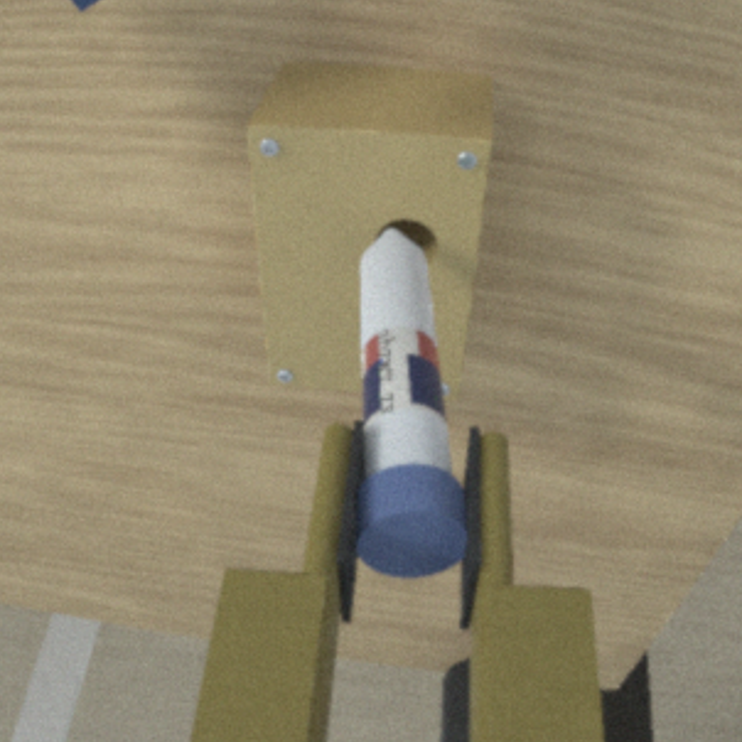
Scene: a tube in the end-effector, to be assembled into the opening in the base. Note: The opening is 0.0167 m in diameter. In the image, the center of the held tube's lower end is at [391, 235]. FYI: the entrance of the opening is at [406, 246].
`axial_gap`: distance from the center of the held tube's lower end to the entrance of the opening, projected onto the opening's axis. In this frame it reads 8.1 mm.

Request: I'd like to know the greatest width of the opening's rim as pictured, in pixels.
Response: 64 px
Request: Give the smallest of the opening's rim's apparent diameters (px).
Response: 52 px
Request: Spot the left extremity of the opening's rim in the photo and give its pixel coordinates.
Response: [374, 240]
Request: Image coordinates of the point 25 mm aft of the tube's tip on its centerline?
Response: [395, 294]
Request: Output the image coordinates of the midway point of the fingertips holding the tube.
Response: [415, 458]
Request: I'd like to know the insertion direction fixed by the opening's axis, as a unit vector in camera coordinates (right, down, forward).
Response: [0.08, -0.78, 0.62]
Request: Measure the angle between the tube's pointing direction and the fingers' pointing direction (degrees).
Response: 6°
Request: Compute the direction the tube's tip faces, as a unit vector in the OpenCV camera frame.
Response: [-0.06, -0.77, 0.63]
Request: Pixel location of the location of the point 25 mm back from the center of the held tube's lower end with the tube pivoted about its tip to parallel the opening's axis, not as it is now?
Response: [380, 296]
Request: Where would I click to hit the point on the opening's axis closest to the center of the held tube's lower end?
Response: [403, 263]
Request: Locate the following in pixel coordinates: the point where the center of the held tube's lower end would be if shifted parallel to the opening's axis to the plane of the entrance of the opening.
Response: [394, 218]
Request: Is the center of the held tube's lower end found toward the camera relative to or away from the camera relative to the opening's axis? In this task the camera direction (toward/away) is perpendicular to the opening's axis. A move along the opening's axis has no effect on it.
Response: toward
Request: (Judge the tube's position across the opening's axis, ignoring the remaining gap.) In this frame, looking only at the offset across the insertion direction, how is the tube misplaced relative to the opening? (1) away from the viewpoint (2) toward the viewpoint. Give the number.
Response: 2
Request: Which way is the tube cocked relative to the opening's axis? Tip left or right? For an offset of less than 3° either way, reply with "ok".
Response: left
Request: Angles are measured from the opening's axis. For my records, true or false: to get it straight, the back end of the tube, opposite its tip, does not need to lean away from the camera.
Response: False
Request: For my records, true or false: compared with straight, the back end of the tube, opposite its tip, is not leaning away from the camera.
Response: True
